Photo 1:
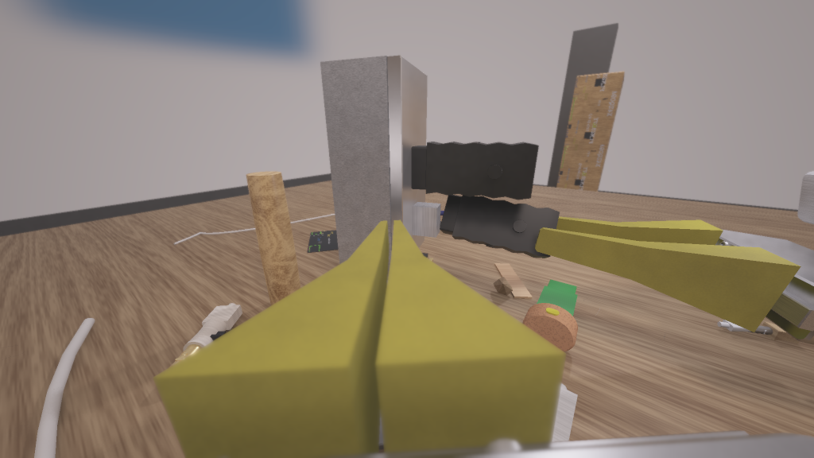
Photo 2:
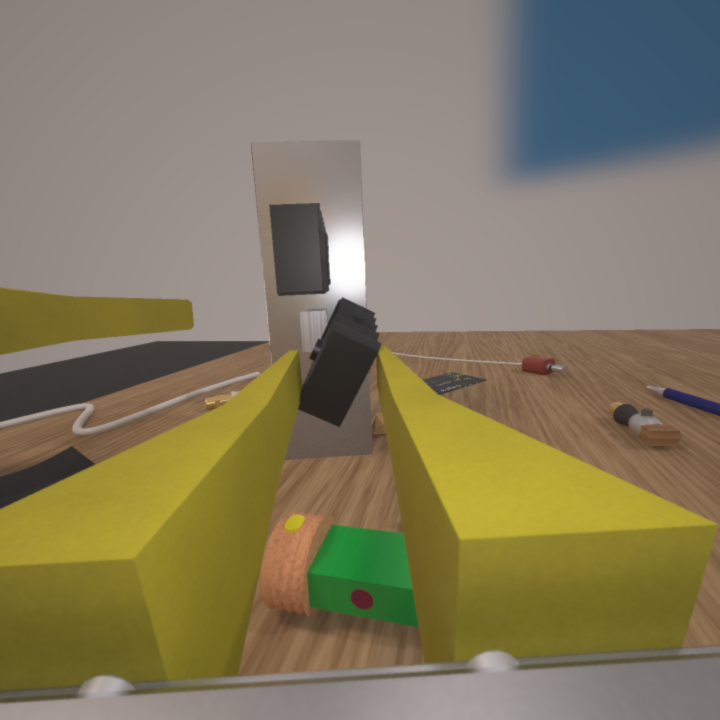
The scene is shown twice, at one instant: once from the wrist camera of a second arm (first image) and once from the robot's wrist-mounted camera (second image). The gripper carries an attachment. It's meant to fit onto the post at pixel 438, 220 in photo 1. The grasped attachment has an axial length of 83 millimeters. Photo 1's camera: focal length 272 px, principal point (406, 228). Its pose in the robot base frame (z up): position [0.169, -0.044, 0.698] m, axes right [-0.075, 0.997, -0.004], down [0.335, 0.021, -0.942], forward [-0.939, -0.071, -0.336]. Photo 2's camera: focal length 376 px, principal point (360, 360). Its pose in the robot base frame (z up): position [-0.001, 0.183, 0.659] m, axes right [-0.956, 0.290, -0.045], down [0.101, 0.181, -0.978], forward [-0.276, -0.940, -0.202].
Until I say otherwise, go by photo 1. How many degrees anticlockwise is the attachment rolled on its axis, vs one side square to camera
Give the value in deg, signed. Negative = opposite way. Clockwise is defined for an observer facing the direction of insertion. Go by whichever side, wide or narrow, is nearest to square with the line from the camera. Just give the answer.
-10
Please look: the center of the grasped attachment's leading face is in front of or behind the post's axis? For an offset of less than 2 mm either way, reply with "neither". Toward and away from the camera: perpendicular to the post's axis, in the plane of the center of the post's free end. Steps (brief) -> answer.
Leading end at (445, 214), post at (438, 220)
Gap along the axis ≈ 2.6 mm
Pushed straight on, it lands at (442, 213)
Its miss has a component of 3.8 px away from the viewer
Scale that way ≈ 0.22 px/mm
Offset = 3.8 / 0.22 = 17.3 mm
Answer: Behind
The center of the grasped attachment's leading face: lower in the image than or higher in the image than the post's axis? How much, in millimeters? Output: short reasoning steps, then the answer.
Leading end at (445, 214), post at (438, 220)
Gap along the axis ≈ 2.6 mm
Pushed straight on, it lands at (442, 213)
Its miss has a component of 6.8 px toward the top of the picture
Scale that way ≈ 1.21 px/mm
Offset = 6.8 / 1.21 = 5.6 mm
Answer: Higher, 5.6 mm
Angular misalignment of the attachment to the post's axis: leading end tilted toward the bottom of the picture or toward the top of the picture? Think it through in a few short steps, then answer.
Leading end at (445, 214)
50 mm back along its center line: (506, 226)
If it were straight, that would be at (508, 219)
The difference has a component of 7.3 px toward the bottom of the picture
At about 1.26 px/mm, that's 7.3 / 1.26 = 5.8 mm
Its back end leans asin(5.8 / 50) = 7° that way, so its leading end points toward the top of the picture
Answer: Up
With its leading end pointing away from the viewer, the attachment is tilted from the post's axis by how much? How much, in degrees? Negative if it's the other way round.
2
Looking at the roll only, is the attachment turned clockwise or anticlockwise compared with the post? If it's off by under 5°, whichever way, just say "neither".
Clockwise
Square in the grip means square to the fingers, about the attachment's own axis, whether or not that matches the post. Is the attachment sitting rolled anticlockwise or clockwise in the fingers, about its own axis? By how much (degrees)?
Clockwise, 28°
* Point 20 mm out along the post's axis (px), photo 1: (463, 222)
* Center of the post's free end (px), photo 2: (314, 331)
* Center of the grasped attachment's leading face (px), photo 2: (345, 330)
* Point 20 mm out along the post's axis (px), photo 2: (311, 336)
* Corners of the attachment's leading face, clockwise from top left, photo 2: (339, 298), (374, 314), (351, 360), (317, 345)
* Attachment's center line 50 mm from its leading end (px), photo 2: (340, 355)
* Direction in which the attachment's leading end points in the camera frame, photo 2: [0.00, -0.30, 0.95]
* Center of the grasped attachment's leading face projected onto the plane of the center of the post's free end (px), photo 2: (345, 329)
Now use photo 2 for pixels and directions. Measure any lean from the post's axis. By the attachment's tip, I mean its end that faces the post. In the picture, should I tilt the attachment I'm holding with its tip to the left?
Yes
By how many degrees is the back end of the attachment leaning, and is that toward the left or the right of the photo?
3°, toward the left.
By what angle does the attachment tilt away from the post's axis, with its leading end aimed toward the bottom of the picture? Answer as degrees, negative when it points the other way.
-6
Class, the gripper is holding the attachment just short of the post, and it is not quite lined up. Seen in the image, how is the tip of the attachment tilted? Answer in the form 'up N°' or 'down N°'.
up 6°
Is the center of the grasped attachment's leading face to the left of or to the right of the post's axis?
Right
